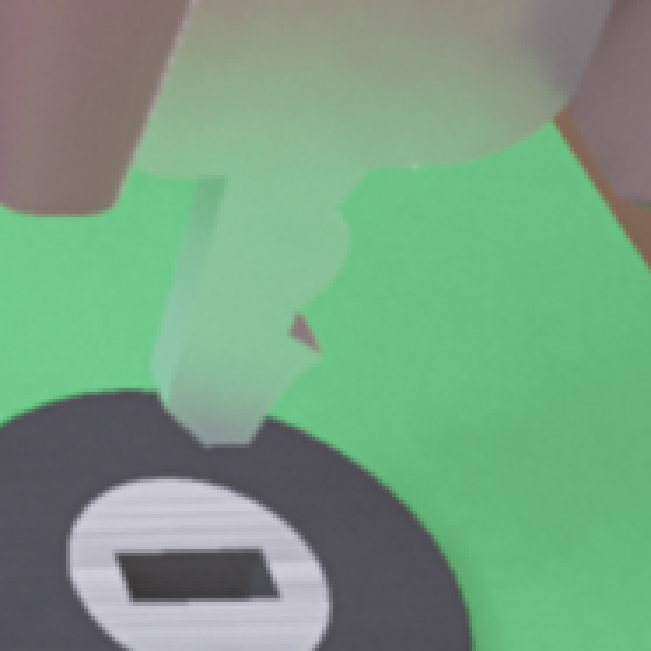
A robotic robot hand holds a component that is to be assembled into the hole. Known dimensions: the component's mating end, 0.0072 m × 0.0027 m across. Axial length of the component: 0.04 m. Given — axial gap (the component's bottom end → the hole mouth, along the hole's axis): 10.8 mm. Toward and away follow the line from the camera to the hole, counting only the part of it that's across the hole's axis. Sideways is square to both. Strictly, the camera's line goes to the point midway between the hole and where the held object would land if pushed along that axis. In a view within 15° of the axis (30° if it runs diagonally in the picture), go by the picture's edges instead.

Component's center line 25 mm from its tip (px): (330, 45)
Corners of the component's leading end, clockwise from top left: (189, 405), (231, 403), (248, 443), (205, 445)
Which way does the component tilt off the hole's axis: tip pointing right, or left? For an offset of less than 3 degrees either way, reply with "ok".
ok
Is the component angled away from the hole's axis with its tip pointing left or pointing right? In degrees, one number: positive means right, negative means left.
1
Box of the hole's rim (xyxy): [112, 547, 282, 605]
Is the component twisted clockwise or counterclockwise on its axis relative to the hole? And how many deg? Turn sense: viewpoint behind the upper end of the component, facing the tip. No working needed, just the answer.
0 degrees
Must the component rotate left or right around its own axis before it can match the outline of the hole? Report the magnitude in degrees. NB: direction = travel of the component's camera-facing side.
0 degrees
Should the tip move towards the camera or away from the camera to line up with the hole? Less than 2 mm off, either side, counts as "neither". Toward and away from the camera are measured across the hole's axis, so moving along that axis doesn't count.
neither
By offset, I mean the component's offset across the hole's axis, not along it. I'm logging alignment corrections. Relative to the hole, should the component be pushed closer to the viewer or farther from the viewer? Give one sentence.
It should be pushed closer to the viewer.
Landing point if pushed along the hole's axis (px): (175, 556)
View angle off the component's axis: 44 degrees
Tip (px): (218, 424)
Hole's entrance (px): (196, 576)
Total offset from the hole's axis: 1.5 mm
